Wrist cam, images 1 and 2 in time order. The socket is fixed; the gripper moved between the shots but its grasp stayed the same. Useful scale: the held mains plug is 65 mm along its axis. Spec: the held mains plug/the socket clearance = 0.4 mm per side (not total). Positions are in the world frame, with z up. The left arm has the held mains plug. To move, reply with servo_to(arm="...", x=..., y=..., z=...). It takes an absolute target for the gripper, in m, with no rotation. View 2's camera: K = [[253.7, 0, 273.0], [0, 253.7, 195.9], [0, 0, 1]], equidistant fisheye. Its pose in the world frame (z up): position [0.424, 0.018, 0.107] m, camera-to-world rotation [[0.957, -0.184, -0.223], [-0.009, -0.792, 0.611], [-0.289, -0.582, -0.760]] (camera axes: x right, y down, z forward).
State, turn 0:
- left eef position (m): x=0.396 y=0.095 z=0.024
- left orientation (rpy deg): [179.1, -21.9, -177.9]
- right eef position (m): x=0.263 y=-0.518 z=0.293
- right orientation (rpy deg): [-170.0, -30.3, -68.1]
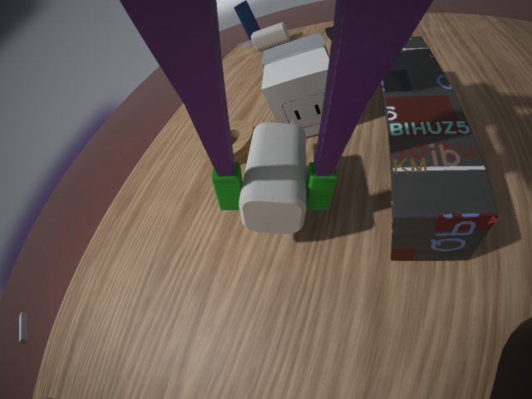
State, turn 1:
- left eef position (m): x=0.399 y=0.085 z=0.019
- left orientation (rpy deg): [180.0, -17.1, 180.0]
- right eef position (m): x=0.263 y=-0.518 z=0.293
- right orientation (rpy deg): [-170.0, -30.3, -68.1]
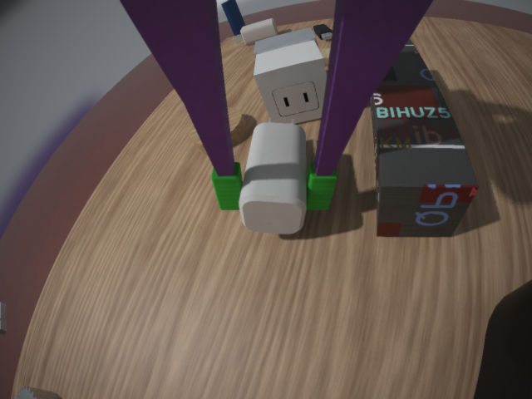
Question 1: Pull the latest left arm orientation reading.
[180.0, -17.1, 180.0]
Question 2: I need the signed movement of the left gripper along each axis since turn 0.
x=0.003 y=-0.010 z=-0.005
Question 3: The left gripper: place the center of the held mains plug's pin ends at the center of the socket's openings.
servo_to(arm="left", x=0.409, y=0.106, z=0.019)
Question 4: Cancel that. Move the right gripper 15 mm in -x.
servo_to(arm="right", x=0.248, y=-0.518, z=0.293)
